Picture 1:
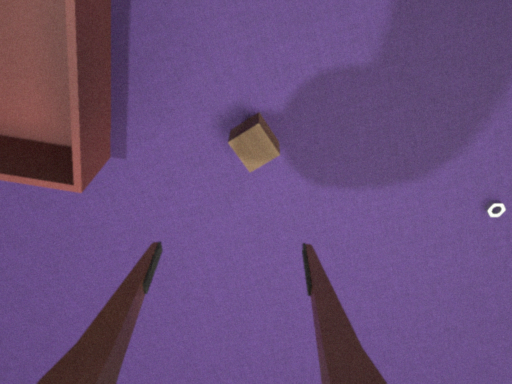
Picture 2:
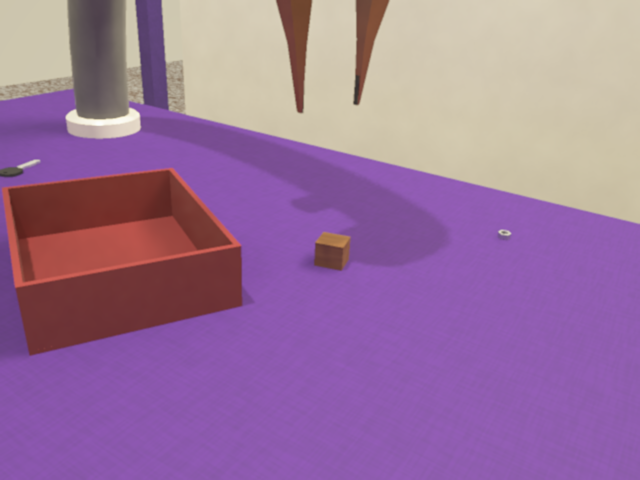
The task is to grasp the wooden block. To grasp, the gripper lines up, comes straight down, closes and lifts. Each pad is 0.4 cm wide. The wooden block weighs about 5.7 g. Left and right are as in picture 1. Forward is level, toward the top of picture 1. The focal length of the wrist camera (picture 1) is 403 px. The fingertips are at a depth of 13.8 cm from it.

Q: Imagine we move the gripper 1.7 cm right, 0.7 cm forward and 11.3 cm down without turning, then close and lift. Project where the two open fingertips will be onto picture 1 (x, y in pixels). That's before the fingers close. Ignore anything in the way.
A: (232, 117) and (315, 117)

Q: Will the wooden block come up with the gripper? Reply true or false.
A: false
